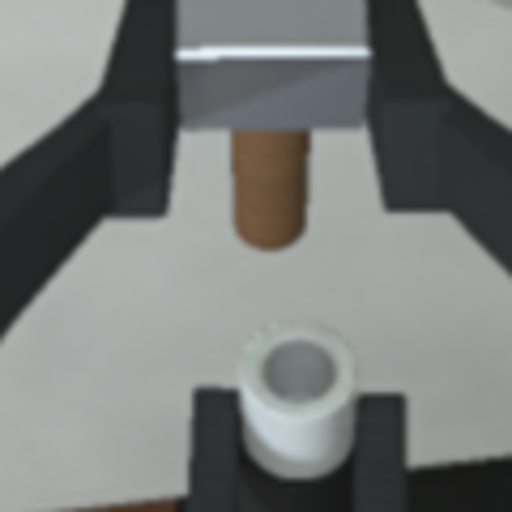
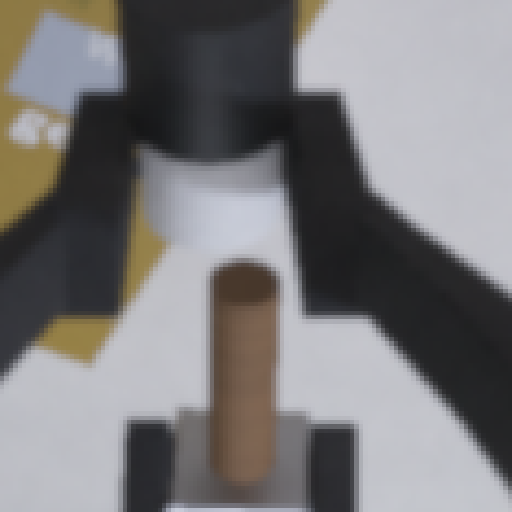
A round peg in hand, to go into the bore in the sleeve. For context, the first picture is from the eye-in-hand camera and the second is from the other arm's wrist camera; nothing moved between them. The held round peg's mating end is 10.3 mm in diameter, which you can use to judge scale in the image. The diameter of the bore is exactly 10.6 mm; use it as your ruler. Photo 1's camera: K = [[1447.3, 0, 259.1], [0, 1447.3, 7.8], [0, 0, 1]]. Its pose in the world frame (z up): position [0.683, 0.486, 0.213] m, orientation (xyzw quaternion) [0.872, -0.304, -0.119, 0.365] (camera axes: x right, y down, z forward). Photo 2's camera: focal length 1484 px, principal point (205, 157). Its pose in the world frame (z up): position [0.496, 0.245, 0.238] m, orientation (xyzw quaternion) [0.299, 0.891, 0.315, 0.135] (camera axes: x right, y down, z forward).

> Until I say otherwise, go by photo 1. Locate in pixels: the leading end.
(270, 219)

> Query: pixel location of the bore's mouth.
(298, 367)

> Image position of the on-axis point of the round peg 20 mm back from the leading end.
(270, 133)

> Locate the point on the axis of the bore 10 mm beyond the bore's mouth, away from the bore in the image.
(298, 325)

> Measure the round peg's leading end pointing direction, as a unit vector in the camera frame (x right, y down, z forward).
[0.00, 0.65, 0.76]

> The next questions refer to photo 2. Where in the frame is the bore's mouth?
(212, 204)

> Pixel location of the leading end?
(244, 282)

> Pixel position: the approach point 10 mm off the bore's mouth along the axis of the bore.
(213, 260)

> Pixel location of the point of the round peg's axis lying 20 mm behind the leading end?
(242, 387)

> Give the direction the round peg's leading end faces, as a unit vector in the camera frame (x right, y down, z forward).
[0.00, -0.81, -0.59]

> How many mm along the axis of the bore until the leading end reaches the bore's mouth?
23 mm

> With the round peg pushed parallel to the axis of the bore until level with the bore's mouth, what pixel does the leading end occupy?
(244, 159)

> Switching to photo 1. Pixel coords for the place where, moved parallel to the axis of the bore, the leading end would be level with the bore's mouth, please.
(272, 319)

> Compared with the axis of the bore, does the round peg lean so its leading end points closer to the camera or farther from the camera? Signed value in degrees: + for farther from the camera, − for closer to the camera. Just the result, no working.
7

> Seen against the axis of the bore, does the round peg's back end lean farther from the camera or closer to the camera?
closer

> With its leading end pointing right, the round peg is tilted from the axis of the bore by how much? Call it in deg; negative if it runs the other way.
-1

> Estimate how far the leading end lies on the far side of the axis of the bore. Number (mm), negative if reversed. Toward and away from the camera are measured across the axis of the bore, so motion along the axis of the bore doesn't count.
8

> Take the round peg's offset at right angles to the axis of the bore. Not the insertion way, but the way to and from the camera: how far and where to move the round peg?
8 mm closer to the camera

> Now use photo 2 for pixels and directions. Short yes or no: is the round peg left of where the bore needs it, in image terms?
No

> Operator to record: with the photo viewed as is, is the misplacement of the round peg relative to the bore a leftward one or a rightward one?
Rightward
